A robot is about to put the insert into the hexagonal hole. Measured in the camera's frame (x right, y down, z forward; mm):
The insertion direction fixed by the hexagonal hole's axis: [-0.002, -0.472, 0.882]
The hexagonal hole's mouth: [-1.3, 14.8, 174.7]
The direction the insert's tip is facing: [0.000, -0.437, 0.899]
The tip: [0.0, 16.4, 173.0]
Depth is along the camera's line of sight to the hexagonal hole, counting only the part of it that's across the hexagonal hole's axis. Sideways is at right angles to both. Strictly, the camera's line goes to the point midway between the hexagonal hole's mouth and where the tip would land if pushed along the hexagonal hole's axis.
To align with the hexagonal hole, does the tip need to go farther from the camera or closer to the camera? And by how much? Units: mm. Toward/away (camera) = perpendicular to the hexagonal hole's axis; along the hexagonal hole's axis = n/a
0.6 mm closer

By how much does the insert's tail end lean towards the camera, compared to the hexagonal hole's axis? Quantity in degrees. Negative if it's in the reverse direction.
+2

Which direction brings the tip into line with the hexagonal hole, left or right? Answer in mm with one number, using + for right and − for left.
-1.3
